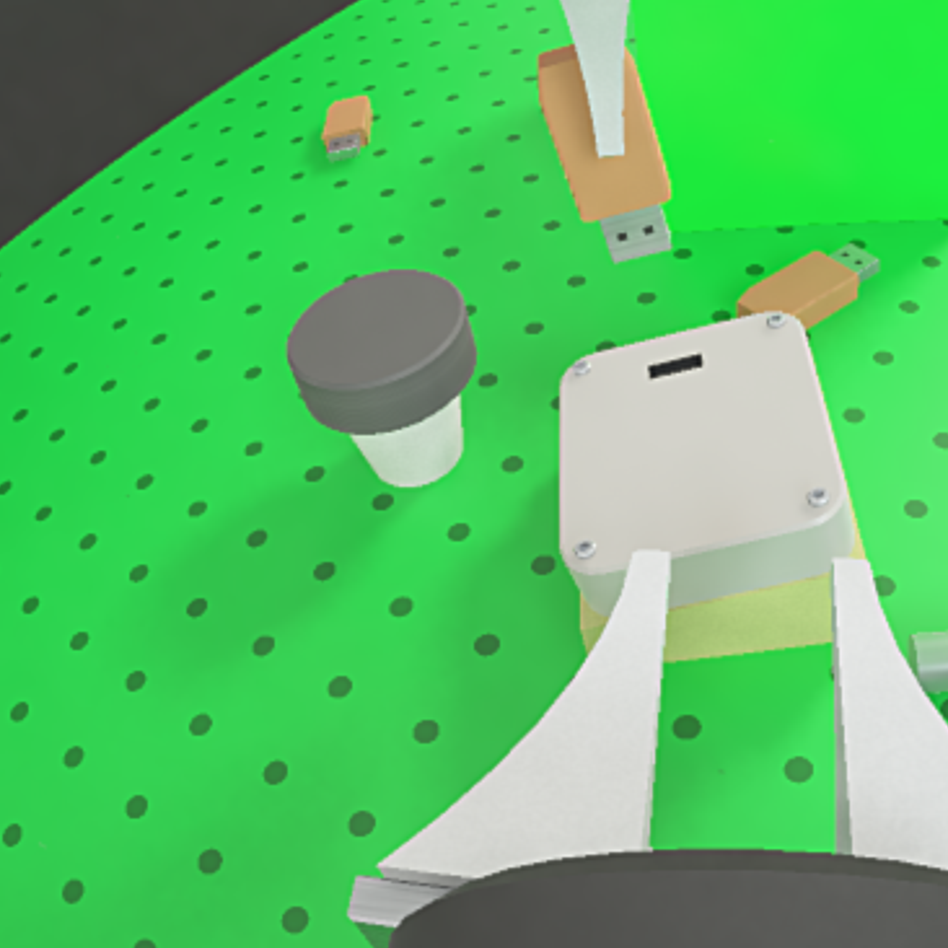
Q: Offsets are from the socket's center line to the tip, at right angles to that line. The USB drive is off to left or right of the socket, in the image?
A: Right

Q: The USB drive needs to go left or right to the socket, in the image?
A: Left

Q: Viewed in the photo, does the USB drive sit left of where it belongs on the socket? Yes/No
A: No
